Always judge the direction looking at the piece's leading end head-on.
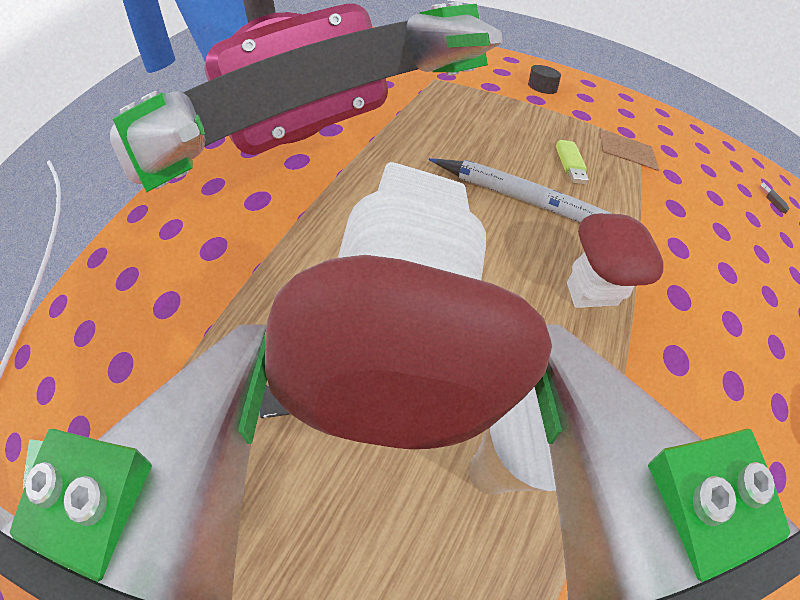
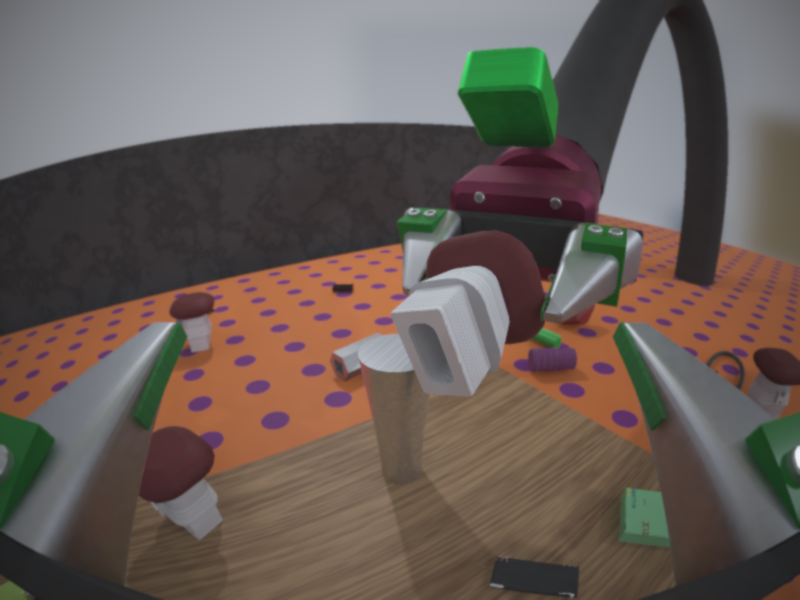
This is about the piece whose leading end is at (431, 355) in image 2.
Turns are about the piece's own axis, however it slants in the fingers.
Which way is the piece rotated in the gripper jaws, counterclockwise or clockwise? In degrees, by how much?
Counterclockwise, 17.1°
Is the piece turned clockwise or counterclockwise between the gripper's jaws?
Counterclockwise
